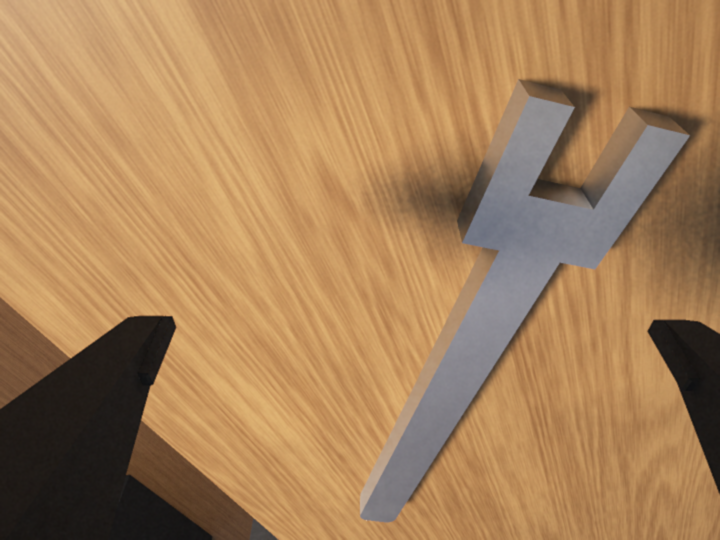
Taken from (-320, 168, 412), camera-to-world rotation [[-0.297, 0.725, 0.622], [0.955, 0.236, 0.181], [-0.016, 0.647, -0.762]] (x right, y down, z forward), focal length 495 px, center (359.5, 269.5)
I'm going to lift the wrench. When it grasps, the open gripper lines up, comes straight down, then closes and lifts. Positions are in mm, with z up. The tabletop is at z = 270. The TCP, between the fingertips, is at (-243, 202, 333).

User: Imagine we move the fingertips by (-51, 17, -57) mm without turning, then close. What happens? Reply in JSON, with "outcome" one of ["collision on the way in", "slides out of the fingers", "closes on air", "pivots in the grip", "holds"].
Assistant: {"outcome": "closes on air"}

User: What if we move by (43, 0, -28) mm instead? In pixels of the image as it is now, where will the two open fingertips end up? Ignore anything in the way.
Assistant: (192, 345) and (525, 348)

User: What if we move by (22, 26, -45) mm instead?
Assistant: (288, 283) and (612, 285)

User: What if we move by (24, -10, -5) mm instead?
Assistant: (135, 358) and (549, 362)

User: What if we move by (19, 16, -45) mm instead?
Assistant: (260, 271) and (592, 273)

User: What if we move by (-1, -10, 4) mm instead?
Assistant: (121, 321) and (618, 325)

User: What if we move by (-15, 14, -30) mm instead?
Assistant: (266, 212) and (683, 214)
